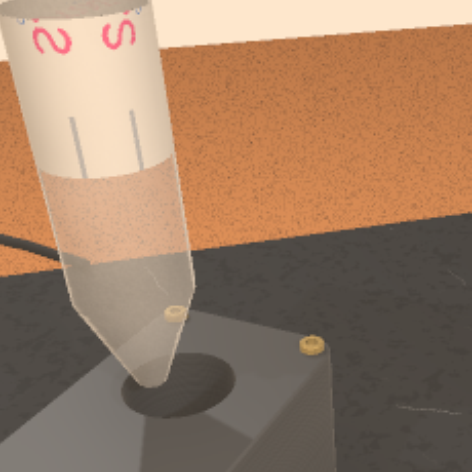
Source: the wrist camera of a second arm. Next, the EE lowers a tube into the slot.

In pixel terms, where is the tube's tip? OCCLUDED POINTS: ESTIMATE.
(152, 379)
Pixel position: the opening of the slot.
(179, 383)
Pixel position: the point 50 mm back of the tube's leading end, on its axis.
(112, 183)
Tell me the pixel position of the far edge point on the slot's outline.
(172, 354)
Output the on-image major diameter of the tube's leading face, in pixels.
29 px
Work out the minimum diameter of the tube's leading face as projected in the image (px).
16 px
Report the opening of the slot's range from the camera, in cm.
21.2 cm
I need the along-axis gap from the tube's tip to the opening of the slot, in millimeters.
3.8 mm
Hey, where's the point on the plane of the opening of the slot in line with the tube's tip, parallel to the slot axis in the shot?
(155, 392)
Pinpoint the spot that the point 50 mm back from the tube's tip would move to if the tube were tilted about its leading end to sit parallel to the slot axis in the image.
(112, 183)
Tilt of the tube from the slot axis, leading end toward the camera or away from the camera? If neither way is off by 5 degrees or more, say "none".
none
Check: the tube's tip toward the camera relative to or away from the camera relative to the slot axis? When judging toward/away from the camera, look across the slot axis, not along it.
toward
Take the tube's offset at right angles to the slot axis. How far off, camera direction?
1.7 mm too close to the camera.
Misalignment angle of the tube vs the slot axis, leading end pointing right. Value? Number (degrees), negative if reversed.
0
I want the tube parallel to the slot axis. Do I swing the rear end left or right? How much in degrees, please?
0 degrees
